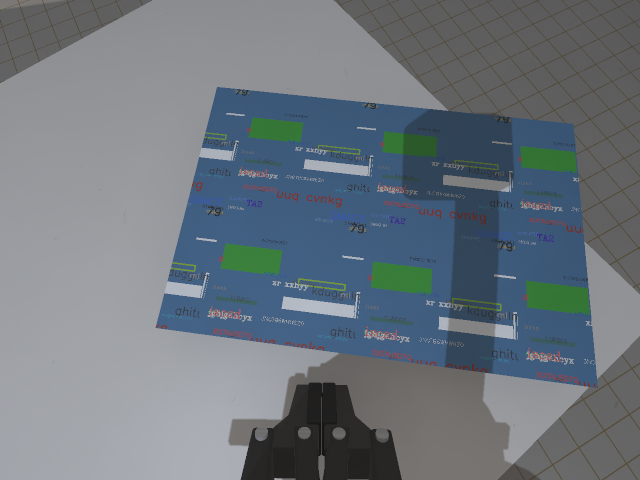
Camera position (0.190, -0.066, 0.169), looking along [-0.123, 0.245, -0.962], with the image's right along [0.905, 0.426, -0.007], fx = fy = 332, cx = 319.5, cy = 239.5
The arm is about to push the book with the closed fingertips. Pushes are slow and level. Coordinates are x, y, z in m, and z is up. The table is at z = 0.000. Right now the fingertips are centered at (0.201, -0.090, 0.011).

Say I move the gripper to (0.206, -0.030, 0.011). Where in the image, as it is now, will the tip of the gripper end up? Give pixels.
(384, 277)

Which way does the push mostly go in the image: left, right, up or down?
up

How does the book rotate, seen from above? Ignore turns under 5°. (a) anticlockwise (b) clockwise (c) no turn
a

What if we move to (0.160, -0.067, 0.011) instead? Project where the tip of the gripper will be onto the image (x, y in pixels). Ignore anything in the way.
(264, 308)

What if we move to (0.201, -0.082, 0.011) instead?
(330, 378)

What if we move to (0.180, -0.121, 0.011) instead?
(245, 445)
